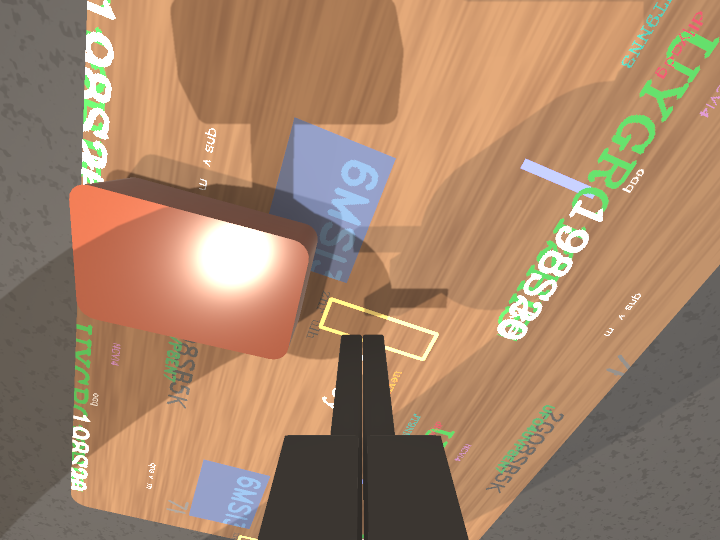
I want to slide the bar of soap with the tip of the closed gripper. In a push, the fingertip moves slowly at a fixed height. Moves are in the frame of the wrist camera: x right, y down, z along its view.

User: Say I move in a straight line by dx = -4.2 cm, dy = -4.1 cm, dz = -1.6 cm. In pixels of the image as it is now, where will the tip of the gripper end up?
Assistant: (242, 237)

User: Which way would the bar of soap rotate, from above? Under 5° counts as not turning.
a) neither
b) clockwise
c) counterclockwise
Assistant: c

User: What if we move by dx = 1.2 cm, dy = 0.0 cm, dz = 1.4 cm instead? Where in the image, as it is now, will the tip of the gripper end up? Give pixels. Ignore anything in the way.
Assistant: (387, 335)
